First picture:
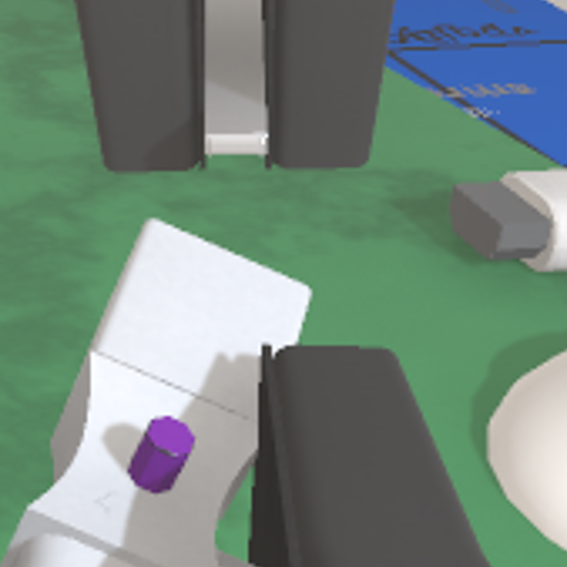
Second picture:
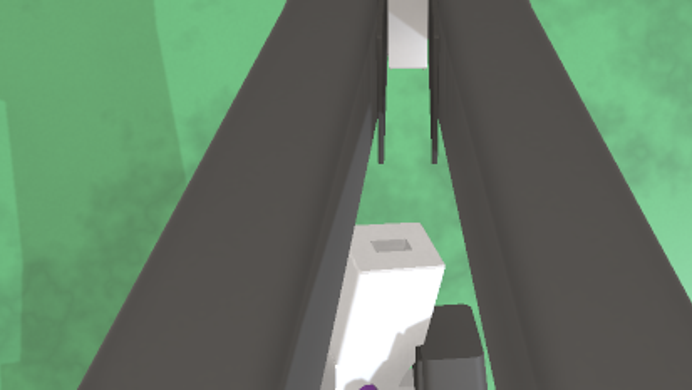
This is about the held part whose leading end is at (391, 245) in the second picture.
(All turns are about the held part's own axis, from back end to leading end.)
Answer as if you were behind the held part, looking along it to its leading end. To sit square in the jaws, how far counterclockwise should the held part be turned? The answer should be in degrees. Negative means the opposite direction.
18

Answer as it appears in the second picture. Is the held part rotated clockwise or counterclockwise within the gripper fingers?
Counterclockwise

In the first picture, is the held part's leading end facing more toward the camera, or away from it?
Away

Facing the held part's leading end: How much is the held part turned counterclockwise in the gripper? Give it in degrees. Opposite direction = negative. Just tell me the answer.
18
